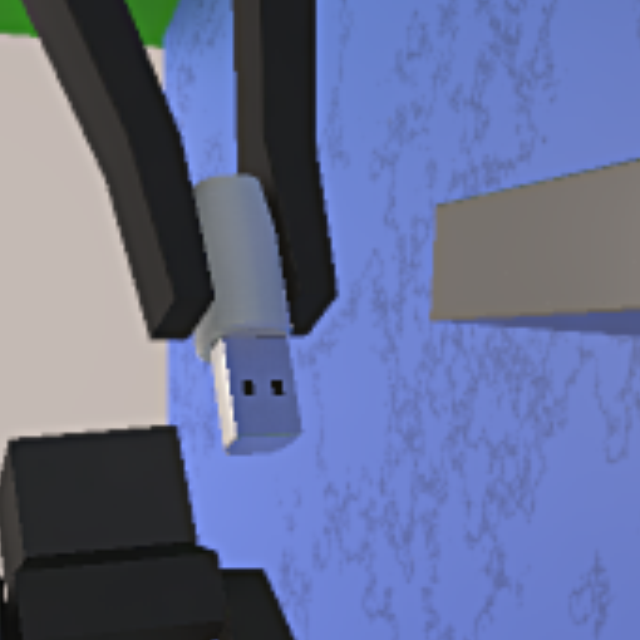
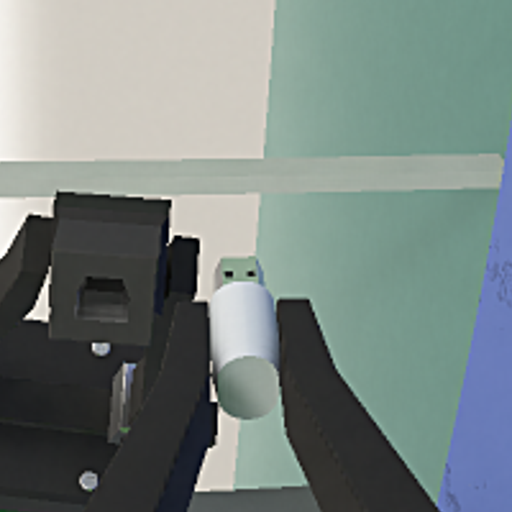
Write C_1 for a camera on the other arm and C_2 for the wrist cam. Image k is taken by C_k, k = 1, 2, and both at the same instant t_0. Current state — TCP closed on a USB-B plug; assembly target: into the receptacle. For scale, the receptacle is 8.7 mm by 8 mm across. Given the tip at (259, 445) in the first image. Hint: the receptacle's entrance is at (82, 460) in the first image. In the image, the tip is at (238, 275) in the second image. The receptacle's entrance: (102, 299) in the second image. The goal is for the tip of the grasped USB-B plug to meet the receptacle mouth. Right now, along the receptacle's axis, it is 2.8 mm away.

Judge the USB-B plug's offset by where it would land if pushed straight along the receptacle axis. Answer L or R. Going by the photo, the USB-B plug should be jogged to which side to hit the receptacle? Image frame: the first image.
L

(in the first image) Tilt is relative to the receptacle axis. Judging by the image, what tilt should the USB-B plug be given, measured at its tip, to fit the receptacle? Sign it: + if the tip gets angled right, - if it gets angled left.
2°

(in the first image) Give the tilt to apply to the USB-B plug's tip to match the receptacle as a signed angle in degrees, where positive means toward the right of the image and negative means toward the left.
+2°

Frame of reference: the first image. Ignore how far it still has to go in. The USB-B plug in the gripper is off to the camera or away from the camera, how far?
Away from the camera, 12.6 mm.

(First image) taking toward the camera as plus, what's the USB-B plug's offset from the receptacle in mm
-12.6 mm

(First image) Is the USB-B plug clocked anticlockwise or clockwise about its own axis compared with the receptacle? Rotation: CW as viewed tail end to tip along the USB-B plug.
Anticlockwise

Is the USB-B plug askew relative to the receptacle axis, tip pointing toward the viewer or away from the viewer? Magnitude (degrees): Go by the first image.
5 deg away
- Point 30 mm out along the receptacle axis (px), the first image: (43, 216)
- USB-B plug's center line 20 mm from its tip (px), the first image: (234, 282)
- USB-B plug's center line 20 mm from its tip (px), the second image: (244, 343)
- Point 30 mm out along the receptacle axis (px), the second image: (88, 390)
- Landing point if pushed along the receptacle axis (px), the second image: (237, 268)
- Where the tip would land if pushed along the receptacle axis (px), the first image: (263, 468)
